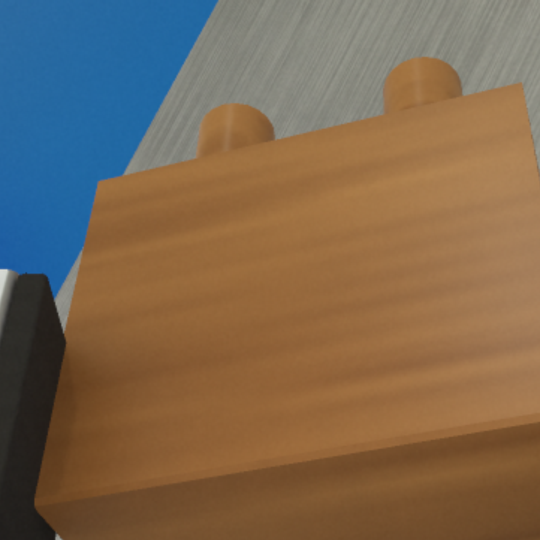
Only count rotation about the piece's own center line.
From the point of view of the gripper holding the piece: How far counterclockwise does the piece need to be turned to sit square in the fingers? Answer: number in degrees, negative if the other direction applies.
-16.6
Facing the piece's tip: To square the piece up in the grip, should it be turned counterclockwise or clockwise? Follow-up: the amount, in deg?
counterclockwise, 16.6 degrees
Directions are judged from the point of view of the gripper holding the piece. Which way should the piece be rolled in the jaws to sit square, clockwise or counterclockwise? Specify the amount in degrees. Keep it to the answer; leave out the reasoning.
clockwise, 16.6 degrees
